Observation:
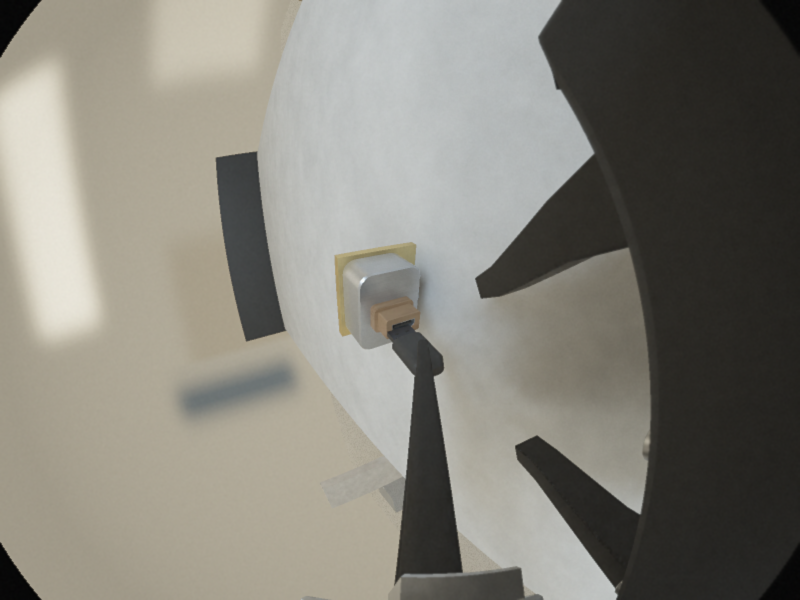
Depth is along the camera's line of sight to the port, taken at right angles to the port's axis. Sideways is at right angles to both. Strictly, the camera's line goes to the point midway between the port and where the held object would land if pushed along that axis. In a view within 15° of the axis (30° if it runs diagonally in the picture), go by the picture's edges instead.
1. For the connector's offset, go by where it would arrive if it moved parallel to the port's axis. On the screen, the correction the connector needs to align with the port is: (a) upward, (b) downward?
(a) upward
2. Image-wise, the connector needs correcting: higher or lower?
Higher
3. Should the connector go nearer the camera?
No
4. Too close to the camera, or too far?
Too close.
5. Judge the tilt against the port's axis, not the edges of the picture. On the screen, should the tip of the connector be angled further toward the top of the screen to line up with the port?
No
